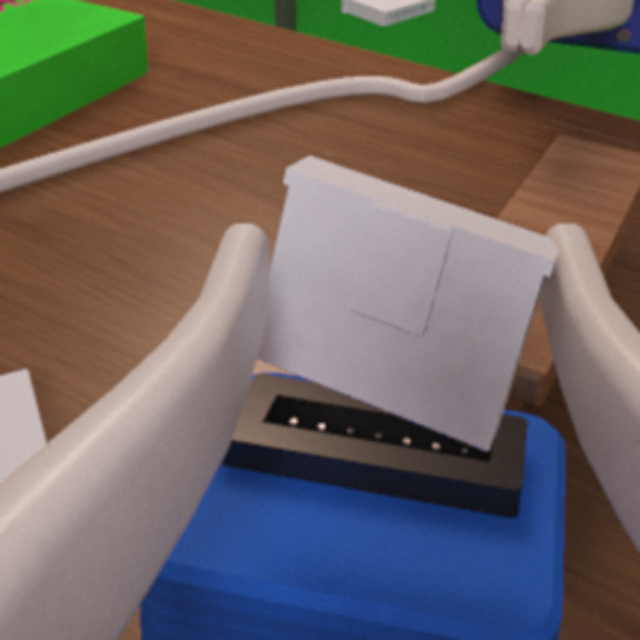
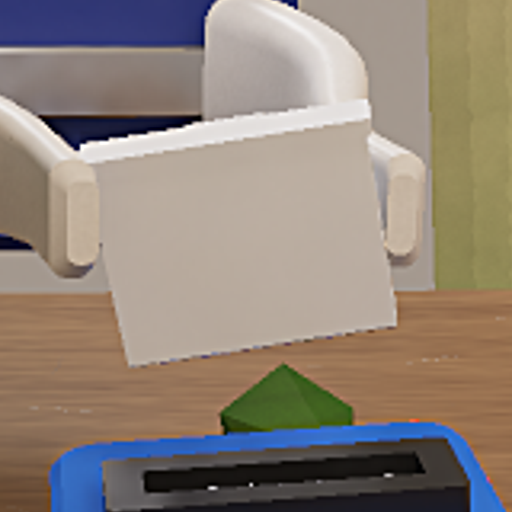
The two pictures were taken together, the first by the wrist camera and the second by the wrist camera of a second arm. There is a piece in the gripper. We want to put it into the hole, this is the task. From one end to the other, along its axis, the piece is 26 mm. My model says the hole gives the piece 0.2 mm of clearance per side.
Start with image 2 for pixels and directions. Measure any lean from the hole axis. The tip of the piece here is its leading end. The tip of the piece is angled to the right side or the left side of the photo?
It is angled to the right side.

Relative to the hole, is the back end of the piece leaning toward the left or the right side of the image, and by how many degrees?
Toward the left side, 8 degrees

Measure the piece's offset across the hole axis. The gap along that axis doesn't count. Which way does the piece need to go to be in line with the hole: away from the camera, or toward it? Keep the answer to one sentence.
It needs to go toward the camera.

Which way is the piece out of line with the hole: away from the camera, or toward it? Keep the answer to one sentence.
It is out of line away from the camera.

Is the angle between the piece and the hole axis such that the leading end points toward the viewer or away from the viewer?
Away

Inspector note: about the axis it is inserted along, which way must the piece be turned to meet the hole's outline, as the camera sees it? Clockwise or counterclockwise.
counterclockwise

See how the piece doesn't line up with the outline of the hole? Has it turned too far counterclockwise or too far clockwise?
clockwise

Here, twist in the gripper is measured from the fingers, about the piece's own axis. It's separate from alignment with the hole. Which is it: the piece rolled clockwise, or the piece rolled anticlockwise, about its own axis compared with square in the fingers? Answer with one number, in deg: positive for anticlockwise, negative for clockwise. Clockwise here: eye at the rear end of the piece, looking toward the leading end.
-17

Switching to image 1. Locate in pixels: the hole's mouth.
(379, 426)

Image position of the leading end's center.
(373, 391)

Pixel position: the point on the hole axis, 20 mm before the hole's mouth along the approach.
(388, 303)

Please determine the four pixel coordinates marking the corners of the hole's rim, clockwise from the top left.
(276, 394), (494, 431), (490, 462), (261, 422)

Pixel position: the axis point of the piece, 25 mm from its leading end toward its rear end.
(421, 213)

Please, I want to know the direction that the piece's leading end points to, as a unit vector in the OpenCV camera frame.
[-0.24, 0.94, 0.25]

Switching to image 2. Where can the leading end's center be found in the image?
(263, 337)

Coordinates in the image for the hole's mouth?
(283, 472)

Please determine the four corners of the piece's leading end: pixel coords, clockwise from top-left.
(133, 346), (395, 305), (397, 327), (129, 369)

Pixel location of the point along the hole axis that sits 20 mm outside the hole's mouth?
(278, 309)

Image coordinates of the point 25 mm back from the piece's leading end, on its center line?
(224, 141)

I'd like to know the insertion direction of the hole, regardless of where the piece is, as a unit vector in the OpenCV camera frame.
[0.02, 0.93, 0.36]

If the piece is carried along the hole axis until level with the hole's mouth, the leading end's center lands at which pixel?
(267, 440)

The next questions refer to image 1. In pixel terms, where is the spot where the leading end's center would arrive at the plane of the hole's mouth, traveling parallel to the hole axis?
(367, 477)
